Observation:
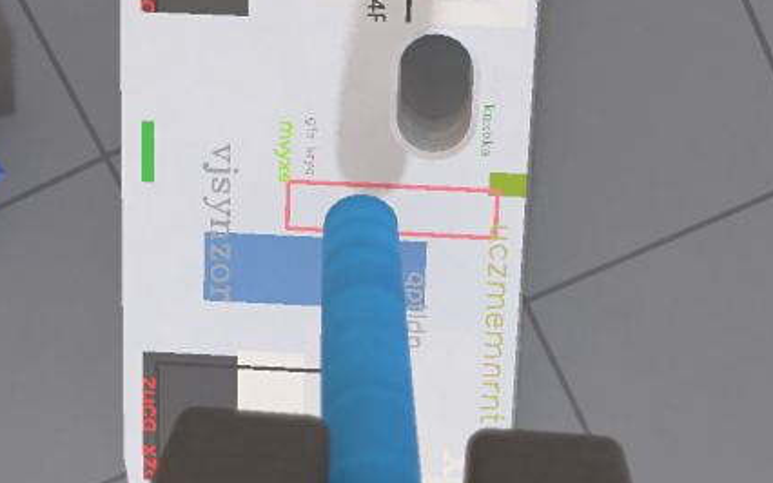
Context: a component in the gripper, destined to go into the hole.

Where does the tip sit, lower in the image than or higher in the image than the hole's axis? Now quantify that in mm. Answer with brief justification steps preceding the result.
Tip at [359, 246], hole at [434, 94]
Gap along the axis ≈ 7.5 mm
Pushed straight in, it lands at [363, 223]
Its miss has a component of 129.2 px down in the image
Scale that way ≈ 9.71 px/mm
Offset = 129.2 / 9.71 = 13.3 mm
Answer: Lower, 13.3 mm

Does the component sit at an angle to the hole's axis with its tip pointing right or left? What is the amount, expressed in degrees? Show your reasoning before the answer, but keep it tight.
Tip at [359, 246]
30 mm back along its center line: [367, 435]
If it were straight, that would be at [337, 368]
The difference has a component of 29.0 px right
At about 13.07 px/mm, that's 29.0 / 13.07 = 2.2 mm
Its tail end leans asin(2.2 / 30) = 4° that way, so its tip points left
Answer: Left, 4 deg

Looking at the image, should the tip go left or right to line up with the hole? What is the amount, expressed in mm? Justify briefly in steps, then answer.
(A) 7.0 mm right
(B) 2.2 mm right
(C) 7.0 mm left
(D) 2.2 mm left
Tip at [359, 246], hole at [434, 94]
Gap along the axis ≈ 7.5 mm
Pushed straight in, it lands at [363, 223]
Its miss has a component of 70.2 px left
Scale that way ≈ 10.02 px/mm
Offset = 70.2 / 10.02 = 7.0 mm
Answer: A

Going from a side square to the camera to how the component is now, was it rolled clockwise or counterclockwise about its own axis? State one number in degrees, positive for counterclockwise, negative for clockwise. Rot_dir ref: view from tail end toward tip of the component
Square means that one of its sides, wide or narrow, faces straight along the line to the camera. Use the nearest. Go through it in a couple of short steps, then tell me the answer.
Across its tip, its midline runs from [326, 244] to [392, 247]
Square to the camera, that would run from [326, 247] to [392, 244]
So it's rolled about 5° clockwise
Answer: -5

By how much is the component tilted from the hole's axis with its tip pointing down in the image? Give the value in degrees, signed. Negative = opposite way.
-11

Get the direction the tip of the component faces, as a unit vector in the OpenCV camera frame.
[-0.02, -0.42, 0.91]
